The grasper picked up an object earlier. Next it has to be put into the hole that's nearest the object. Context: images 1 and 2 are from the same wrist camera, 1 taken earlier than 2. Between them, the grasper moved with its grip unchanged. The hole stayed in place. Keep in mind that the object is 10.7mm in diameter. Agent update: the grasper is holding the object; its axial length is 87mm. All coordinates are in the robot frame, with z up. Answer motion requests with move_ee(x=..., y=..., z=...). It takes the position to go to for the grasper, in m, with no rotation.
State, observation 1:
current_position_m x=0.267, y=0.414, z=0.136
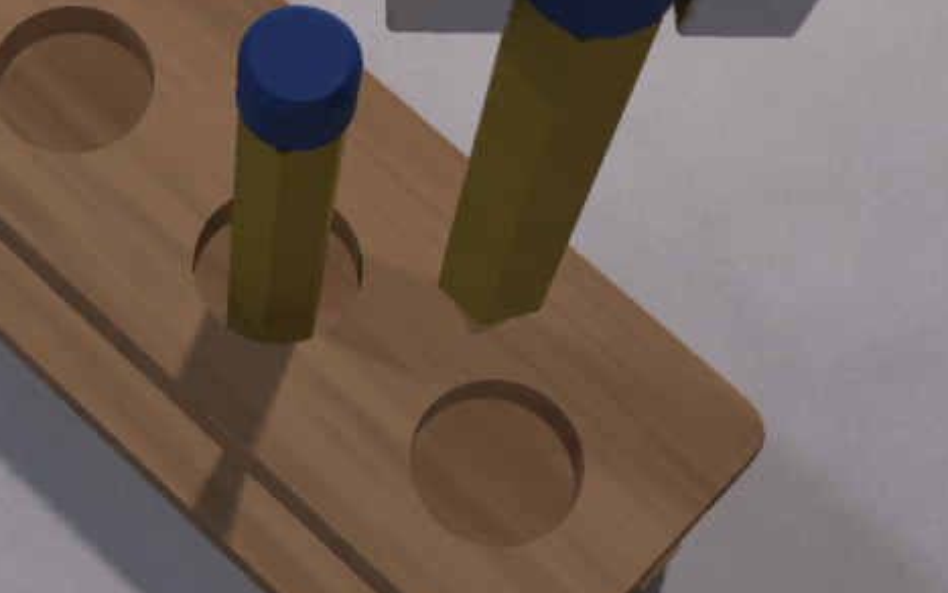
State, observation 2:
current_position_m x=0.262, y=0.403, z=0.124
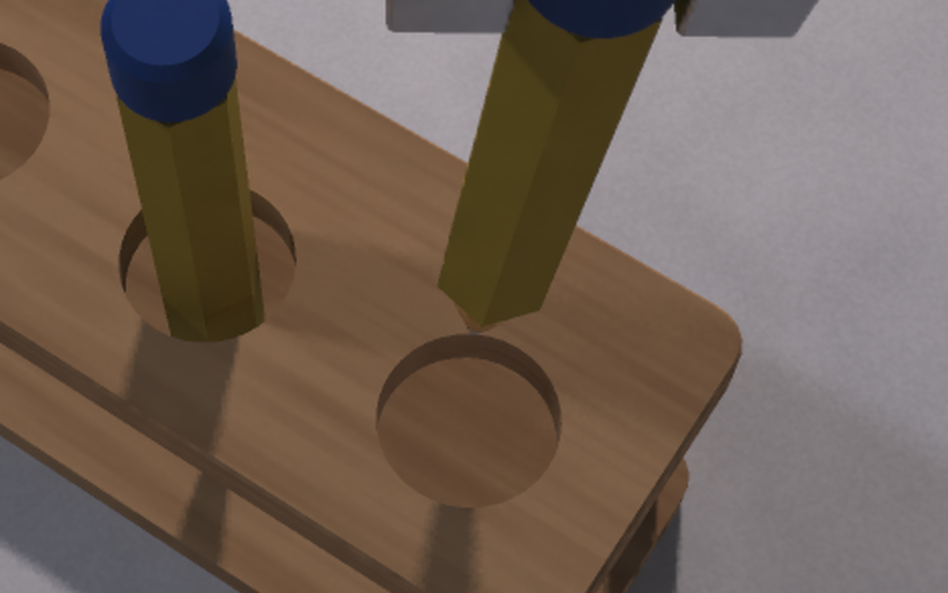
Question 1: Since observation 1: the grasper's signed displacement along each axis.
x=-0.005, y=-0.011, z=-0.012
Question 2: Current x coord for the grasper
0.262 m
